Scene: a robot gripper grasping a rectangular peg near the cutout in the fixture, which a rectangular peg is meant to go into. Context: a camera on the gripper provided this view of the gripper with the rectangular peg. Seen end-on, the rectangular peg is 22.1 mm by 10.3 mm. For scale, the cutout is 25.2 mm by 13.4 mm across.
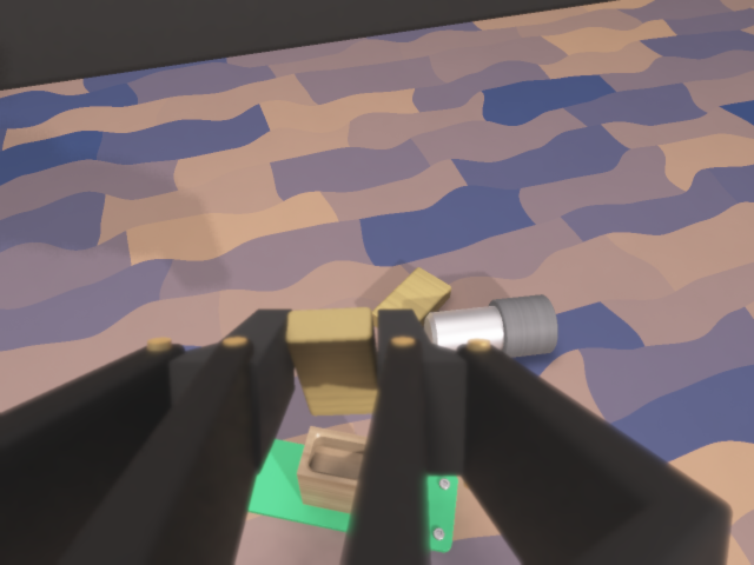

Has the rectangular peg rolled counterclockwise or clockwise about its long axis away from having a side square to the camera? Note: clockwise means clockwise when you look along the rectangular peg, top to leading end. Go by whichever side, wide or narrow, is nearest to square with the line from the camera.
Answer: Clockwise

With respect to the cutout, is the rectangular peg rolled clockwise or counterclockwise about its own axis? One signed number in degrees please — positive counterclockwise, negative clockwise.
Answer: 11

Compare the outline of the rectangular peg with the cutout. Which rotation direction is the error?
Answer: Counterclockwise

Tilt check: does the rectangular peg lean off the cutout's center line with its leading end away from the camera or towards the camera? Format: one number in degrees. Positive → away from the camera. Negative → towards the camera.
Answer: -1
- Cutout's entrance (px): (344, 457)
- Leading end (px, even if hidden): (346, 400)
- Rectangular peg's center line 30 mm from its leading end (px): (333, 344)
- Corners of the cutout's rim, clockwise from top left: (315, 433), (381, 446), (374, 481), (305, 467)
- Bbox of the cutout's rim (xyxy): [305, 433, 381, 481]
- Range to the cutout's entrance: 22.1 cm
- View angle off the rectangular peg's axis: 30 deg
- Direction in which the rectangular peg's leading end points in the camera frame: [0.08, 0.65, 0.76]
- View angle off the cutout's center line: 23 deg
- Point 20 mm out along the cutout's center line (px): (343, 433)
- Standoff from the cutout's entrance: 43.5 mm
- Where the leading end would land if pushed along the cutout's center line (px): (348, 457)
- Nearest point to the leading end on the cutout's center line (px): (341, 399)
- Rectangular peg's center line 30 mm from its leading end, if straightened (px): (345, 346)
